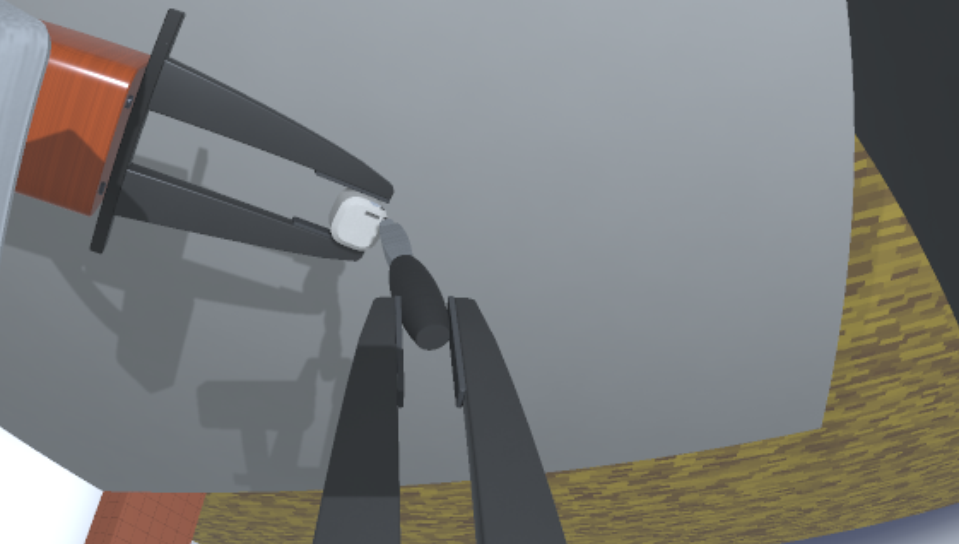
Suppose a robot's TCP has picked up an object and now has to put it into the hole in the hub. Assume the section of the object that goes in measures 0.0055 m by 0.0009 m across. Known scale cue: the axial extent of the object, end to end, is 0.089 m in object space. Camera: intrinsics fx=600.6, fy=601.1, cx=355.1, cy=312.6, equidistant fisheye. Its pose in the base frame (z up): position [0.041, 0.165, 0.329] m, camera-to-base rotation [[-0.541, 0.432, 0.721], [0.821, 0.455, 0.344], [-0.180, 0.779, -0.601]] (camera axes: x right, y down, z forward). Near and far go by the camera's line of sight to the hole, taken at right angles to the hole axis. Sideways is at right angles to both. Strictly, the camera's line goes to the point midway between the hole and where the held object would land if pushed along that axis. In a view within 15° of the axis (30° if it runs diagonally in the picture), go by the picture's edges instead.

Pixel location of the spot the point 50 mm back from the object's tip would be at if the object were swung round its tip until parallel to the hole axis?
(408, 272)
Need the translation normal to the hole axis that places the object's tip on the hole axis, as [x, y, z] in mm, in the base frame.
[1.6, -4.4, 0.9]
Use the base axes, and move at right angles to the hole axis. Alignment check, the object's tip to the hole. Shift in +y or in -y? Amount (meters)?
-y, 0.0044 m
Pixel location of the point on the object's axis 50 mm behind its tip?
(407, 273)
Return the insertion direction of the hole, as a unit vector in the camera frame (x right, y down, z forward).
[-0.11, -0.47, 0.88]
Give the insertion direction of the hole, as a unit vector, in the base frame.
[0.49, 0.00, -0.87]
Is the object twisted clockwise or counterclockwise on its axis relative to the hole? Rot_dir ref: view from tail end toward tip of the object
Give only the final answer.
Counterclockwise
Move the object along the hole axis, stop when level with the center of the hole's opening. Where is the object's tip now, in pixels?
(383, 217)
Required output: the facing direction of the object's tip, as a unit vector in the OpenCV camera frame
[-0.10, -0.48, 0.87]
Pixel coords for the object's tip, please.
(385, 220)
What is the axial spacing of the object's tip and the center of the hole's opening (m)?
0.0034 m
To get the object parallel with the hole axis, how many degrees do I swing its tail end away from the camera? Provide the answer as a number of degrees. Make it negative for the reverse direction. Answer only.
0
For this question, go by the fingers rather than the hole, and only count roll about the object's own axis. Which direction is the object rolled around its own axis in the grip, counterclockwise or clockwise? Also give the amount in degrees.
Unclear from this view: somewhere between 10° clockwise and 22° counterclockwise. A closer look or another angle would help.
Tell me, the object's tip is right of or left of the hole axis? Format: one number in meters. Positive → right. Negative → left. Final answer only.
0.0039
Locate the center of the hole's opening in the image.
(372, 215)
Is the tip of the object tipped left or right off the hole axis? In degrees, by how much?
Right, 1°
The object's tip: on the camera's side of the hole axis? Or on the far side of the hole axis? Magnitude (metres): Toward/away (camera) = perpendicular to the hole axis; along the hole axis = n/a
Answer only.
Far side, 0.0027 m
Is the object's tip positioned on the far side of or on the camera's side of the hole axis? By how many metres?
Far side, 0.0027 m
